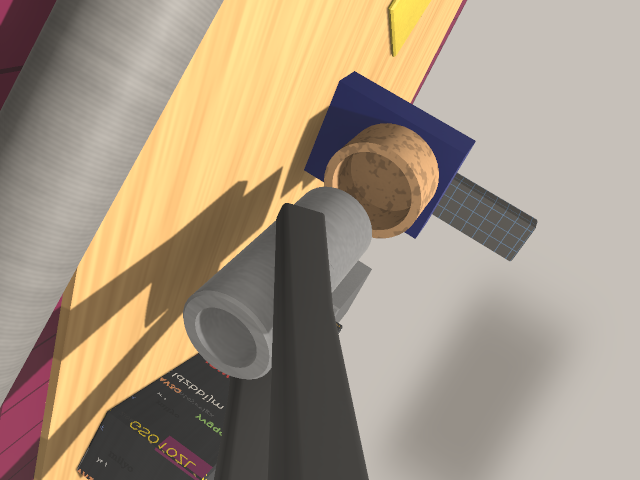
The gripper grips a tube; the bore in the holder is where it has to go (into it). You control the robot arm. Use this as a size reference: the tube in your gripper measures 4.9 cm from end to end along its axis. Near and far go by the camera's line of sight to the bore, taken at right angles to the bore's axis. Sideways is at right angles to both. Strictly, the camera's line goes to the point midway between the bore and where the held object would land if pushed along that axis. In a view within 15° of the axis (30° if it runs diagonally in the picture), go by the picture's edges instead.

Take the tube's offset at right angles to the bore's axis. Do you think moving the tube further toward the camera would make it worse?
No
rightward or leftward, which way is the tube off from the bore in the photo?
leftward
